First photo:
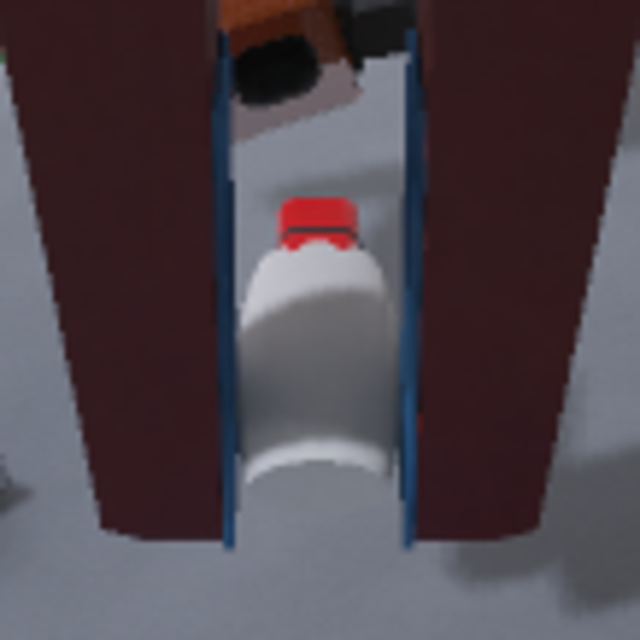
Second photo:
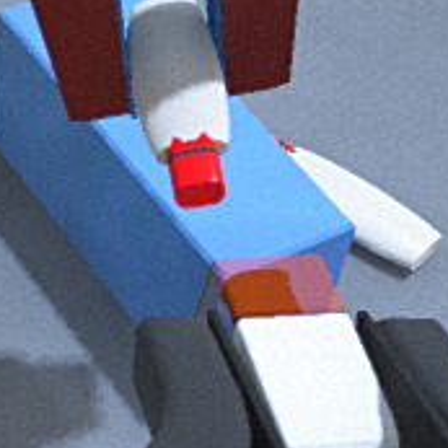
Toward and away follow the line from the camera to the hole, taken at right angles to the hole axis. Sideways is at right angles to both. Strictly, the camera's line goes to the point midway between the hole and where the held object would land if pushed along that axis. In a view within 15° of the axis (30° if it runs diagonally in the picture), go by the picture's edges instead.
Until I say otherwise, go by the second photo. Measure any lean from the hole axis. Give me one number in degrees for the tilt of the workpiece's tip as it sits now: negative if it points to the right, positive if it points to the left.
+7.1°

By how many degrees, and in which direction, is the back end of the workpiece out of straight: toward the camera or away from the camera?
3.3°, away from the camera

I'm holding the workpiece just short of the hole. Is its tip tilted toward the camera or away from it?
Toward the camera.

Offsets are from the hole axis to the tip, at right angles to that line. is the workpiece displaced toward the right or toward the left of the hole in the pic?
toward the left

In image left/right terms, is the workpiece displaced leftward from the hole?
Yes

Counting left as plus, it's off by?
1.6 mm

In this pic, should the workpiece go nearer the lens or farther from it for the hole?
Nearer

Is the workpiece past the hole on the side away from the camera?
Yes

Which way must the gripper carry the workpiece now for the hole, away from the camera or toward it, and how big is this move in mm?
Toward the camera, 3.4 mm.
